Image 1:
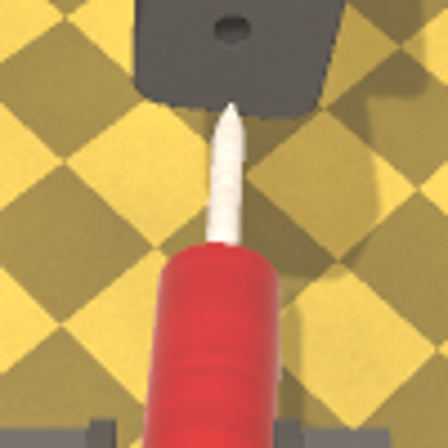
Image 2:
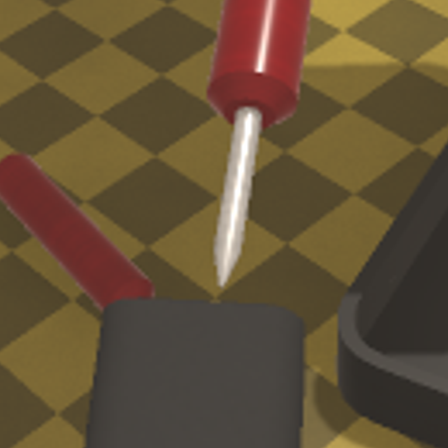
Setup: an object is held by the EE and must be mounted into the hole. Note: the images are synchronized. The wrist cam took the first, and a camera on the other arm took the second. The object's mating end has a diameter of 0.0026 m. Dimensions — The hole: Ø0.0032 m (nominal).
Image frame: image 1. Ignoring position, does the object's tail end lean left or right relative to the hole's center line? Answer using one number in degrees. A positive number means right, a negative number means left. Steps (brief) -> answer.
Leading end at (231, 104)
30 mm back along its center line: (214, 365)
If it were straight, that would be at (238, 366)
The difference has a component of 24.3 px left
At about 13.75 px/mm, that's 24.3 / 13.75 = 1.8 mm
Its tail end leans asin(1.8 / 30) = 3° that way, so its leading end points right
Answer: -3
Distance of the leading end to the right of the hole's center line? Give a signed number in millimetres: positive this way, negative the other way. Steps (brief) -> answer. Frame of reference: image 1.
Leading end at (231, 104), hole at (232, 31)
Gap along the axis ≈ 7.9 mm
Pushed straight in, it lands at (229, 48)
Its miss has a component of 3.2 px left
Scale that way ≈ 11.2 px/mm
Offset = 3.2 / 11.2 = 0.3 mm
Answer: -0.3
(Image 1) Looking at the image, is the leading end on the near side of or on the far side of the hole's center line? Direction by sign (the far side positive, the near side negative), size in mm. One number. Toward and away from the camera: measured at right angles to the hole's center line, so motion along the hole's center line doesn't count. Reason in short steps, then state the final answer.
Image 1: leading end at (231, 104), hole at (232, 31)
Image 2: leading end at (221, 286), hole at (214, 352)
Let g be the gap along the axis, d the offset away from image 1's camera, and s the offset to the right in image 1
s ≈ -0.3 mm
In image 1 it looks 6.3 mm out along the axis: 0.6 g + 0.8 d = 6.3
In image 2 it looks 6.3 mm out along the axis: 0.91 g - 0.42 d + 0.04 s = 6.3
Solving: g = 7.9 mm, d = 2.0 mm
Answer: 2.0
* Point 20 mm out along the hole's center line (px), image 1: (237, 182)
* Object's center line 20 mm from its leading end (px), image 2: (249, 115)
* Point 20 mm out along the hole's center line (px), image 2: (231, 168)
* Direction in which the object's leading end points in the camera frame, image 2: [-0.17, 0.87, -0.47]
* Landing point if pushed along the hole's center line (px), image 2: (214, 361)
